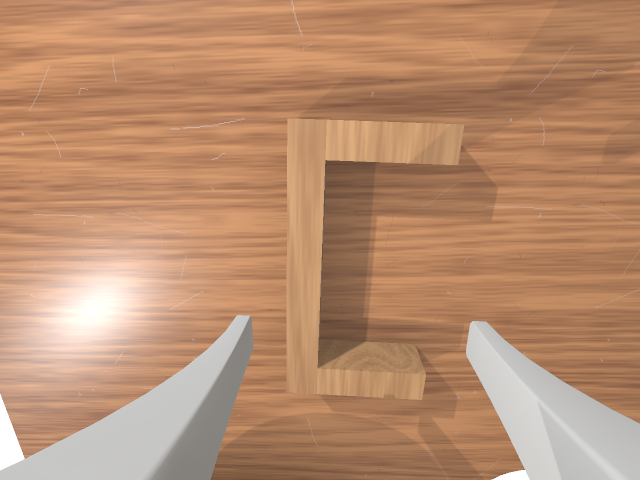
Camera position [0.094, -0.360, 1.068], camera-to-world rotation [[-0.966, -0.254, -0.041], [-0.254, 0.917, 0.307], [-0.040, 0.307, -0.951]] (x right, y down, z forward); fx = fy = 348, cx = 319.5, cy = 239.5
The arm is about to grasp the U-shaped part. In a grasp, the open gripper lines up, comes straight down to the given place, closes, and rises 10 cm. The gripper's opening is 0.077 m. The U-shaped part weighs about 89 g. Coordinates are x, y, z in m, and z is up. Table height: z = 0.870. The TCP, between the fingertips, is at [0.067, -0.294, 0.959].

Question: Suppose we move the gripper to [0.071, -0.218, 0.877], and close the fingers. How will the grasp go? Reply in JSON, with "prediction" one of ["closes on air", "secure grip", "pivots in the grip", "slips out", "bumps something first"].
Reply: {"prediction": "bumps something first"}
